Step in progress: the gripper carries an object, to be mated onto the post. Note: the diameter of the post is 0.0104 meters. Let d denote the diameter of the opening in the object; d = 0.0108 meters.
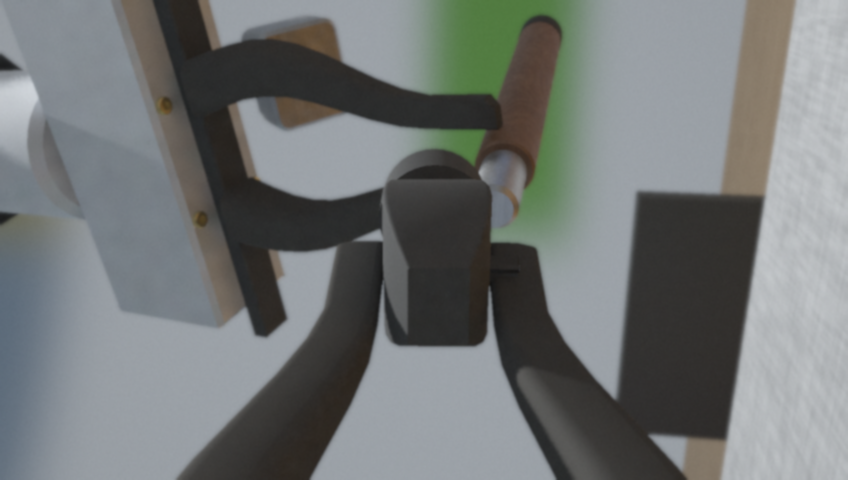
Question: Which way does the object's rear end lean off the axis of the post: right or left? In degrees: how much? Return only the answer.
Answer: Right, 8°
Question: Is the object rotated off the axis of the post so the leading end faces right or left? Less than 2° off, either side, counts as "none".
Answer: Left
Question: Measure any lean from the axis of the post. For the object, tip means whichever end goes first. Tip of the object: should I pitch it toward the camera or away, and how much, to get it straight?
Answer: Toward, 15°
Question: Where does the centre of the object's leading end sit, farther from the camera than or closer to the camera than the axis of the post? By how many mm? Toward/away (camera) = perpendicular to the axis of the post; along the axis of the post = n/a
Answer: Closer, 2 mm
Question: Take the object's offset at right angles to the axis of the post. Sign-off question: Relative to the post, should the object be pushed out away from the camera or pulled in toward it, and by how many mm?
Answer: Out away from the camera, 2 mm
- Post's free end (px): (493, 209)
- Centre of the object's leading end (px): (434, 198)
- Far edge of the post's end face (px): (487, 225)
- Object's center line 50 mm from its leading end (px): (438, 300)
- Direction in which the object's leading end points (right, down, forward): [0.00, -0.33, 0.95]
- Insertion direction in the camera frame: [0.20, -0.50, 0.84]
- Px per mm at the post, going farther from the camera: 4.3
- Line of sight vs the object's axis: 16°
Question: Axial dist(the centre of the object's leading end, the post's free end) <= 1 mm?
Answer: No
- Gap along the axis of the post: 7 mm
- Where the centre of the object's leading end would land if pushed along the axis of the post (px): (441, 182)
